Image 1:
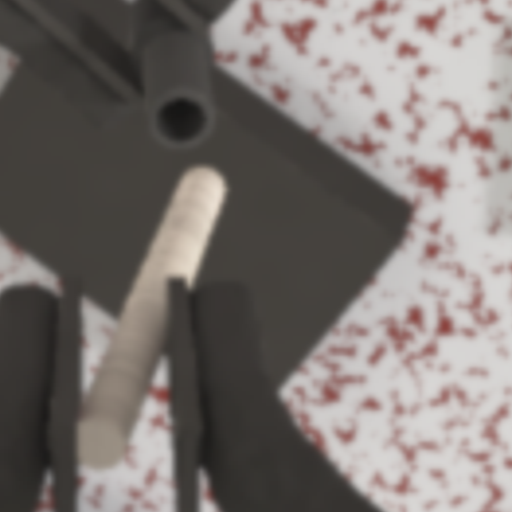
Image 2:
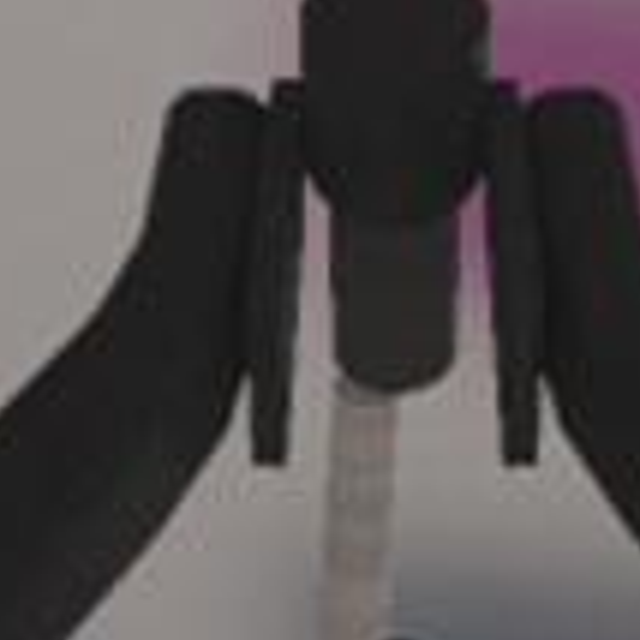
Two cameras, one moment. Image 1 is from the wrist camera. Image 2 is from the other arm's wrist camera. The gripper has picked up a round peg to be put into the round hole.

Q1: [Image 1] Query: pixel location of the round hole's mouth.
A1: (181, 120)
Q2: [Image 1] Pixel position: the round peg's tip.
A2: (202, 188)
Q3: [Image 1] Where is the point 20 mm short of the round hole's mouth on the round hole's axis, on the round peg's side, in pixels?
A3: (191, 202)
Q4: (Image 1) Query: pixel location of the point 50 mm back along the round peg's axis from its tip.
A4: (113, 403)
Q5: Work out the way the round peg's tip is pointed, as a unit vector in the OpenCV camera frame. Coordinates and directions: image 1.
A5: [0.22, -0.26, 0.94]
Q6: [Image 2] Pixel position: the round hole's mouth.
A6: (394, 351)
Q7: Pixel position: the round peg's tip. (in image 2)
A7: (368, 387)
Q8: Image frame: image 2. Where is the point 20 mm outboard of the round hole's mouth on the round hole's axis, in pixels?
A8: (394, 513)
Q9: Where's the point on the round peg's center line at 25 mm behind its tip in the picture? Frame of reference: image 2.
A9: (352, 627)
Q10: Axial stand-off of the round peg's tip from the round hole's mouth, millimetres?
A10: 9.6 mm
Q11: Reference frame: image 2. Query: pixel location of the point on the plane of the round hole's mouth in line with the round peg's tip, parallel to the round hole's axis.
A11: (367, 305)
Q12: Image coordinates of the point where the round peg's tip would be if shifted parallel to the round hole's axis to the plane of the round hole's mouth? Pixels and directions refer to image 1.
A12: (197, 149)
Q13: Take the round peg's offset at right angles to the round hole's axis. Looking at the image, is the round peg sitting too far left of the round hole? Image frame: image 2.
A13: Yes
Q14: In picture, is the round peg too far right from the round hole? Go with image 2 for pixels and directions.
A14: No
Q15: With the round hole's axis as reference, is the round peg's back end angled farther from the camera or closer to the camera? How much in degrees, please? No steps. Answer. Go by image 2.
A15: closer, 15 degrees
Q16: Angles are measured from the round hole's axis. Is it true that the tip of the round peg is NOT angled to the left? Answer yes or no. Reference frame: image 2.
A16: yes
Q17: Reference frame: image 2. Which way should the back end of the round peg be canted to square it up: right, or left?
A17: It should be canted right.
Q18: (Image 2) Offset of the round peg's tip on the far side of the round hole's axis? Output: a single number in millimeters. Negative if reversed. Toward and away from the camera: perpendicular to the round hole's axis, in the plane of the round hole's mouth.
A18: +4.5
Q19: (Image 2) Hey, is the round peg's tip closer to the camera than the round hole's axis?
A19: no
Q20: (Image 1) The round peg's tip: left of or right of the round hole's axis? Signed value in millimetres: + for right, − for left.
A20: +1.6
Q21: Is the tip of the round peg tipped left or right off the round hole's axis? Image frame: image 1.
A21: right
